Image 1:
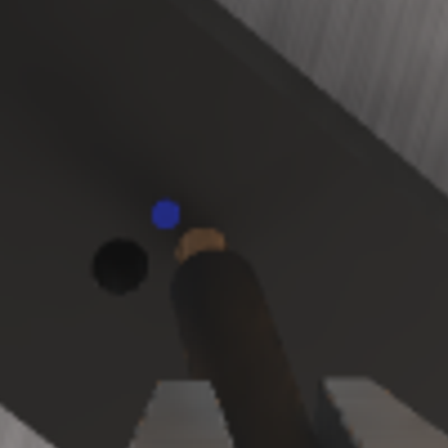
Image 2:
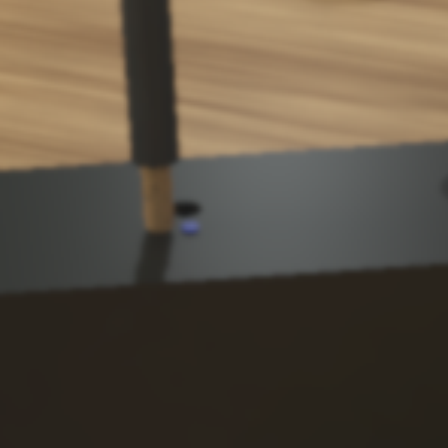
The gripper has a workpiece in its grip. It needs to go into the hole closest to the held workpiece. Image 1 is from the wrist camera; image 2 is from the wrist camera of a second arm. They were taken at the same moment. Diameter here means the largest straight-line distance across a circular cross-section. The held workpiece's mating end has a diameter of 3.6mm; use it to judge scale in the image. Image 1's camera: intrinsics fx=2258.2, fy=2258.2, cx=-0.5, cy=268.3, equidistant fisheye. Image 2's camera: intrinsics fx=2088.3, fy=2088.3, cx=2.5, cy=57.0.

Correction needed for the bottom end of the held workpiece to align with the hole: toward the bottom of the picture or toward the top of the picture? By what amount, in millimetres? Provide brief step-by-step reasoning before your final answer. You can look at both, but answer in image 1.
Tip at (202, 251), hole at (120, 266)
Gap along the axis ≈ 0.6 mm
Pushed straight in, it lands at (201, 249)
Its miss has a component of 17.2 px toward the top of the picture
Scale that way ≈ 13.83 px/mm
Offset = 17.2 / 13.83 = 1.2 mm
So: 1.2 mm down

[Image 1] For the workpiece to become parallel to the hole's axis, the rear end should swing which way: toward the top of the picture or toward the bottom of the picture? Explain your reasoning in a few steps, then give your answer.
Tip at (202, 251)
30 mm back along its center line: (248, 402)
If it were straight, that would be at (248, 373)
The difference has a component of 29.3 px toward the bottom of the picture
At about 16.69 px/mm, that's 29.3 / 16.69 = 1.8 mm
Its rear end leans asin(1.8 / 30) = 3° that way, so its tip points toward the top of the picture
So: Up
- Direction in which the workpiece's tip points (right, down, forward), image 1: [0.00, -0.30, 0.95]
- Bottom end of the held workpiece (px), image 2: (159, 225)
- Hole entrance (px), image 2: (185, 208)
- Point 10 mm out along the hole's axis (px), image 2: (184, 136)
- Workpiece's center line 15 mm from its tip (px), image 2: (152, 111)
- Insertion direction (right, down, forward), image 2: [0.05, 0.90, 0.43]
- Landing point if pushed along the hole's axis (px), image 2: (159, 229)

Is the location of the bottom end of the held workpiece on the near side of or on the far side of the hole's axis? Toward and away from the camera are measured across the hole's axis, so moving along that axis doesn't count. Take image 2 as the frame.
Near side

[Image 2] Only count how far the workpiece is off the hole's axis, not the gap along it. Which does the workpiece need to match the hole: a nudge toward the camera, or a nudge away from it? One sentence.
It needs a nudge away from the camera.
